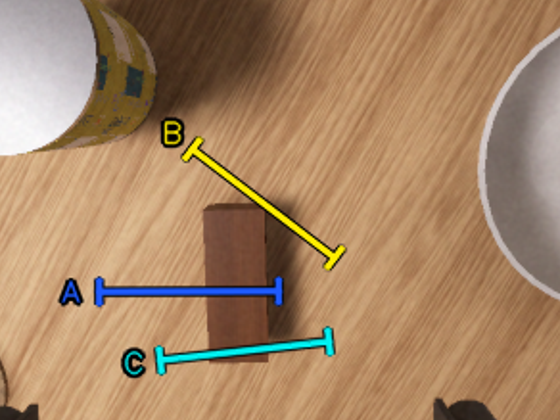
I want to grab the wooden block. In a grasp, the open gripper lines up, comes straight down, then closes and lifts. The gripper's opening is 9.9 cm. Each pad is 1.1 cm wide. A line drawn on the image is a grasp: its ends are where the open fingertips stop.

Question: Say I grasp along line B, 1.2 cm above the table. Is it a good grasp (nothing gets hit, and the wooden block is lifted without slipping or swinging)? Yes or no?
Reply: No
